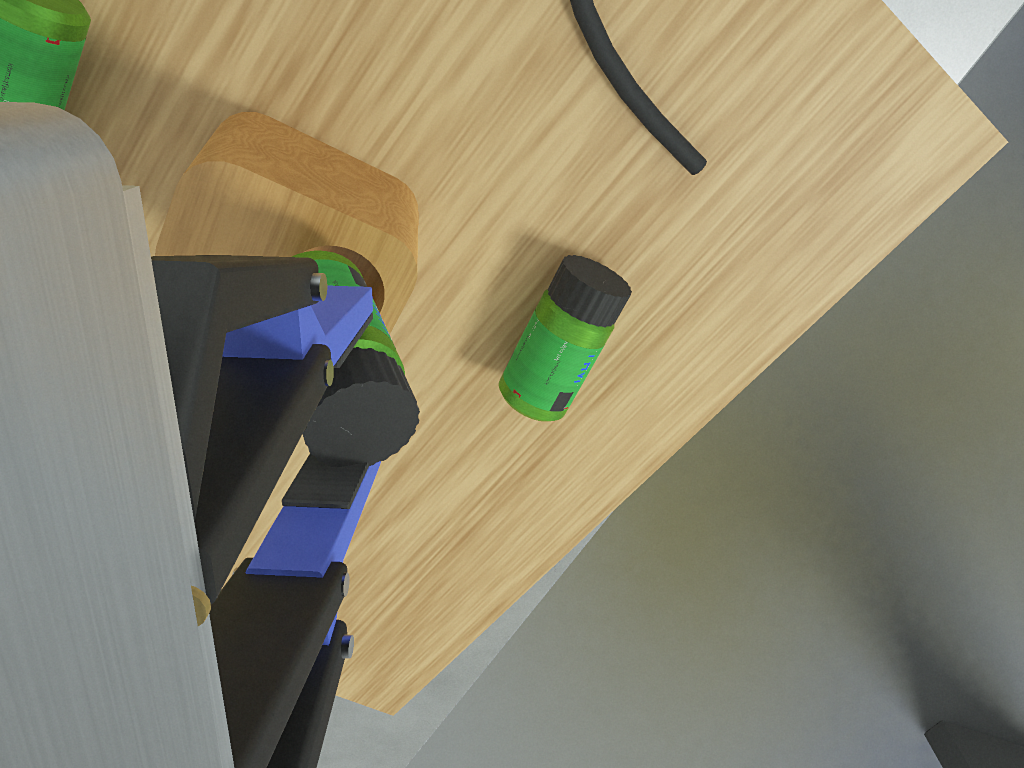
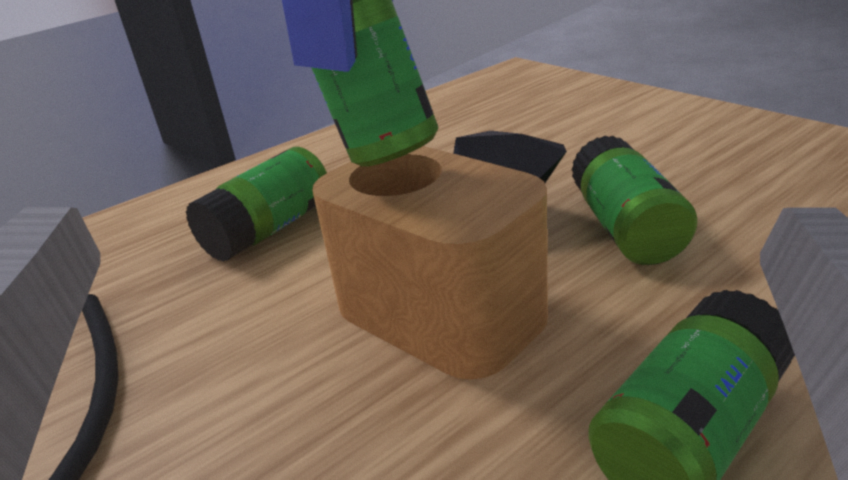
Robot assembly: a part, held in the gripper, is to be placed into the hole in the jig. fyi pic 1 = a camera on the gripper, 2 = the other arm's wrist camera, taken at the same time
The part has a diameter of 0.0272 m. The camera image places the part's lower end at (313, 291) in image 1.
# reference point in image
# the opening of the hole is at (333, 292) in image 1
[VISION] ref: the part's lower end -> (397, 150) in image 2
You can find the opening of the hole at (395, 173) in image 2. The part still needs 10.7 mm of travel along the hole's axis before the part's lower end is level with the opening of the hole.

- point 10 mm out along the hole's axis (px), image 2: (390, 143)
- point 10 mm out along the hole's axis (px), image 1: (330, 309)
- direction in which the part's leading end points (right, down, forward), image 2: [0.35, 0.88, 0.31]

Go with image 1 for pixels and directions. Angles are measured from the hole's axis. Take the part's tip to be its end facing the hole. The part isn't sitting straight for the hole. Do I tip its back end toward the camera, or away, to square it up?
Toward

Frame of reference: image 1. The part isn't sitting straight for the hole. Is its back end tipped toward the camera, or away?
Away
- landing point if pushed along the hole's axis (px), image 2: (401, 183)

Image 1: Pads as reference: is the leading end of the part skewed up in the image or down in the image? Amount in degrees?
18° up

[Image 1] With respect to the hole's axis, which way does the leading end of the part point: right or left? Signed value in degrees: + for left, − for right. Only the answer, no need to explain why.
19

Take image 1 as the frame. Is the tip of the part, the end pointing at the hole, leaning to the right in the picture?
No

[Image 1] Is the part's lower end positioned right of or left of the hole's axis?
left

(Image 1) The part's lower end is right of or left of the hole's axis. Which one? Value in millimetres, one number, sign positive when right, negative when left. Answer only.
-5.4
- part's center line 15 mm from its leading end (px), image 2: (377, 100)
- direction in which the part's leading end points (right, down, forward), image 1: [-0.38, -0.63, 0.68]

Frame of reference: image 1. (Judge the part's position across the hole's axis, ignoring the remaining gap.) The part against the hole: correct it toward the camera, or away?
away

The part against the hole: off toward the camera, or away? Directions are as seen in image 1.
toward the camera
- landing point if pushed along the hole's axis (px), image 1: (317, 273)
